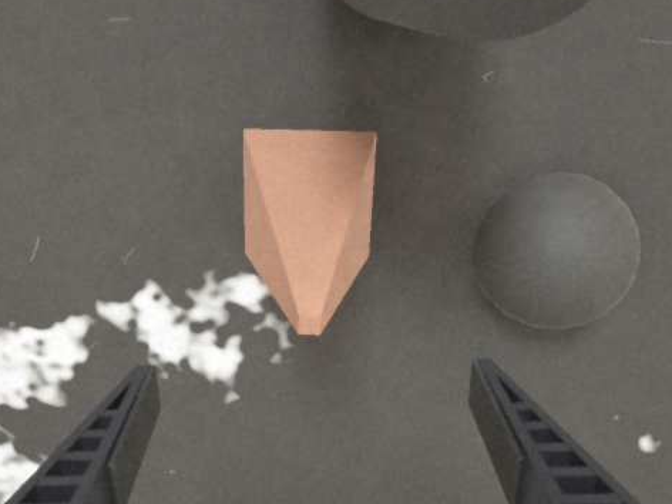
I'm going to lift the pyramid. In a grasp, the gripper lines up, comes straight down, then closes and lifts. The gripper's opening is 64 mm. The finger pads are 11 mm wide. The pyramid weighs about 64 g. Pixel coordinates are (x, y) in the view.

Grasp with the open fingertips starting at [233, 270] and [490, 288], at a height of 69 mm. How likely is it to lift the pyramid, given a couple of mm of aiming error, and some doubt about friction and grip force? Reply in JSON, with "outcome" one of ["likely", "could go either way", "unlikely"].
{"outcome": "likely"}
